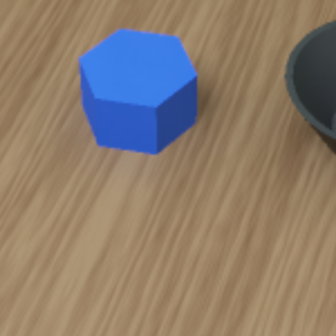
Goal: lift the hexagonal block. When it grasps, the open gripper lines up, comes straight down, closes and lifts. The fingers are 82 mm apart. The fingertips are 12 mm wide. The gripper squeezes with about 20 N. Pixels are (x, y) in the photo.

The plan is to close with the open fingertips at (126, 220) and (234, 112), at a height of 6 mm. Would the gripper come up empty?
Yes
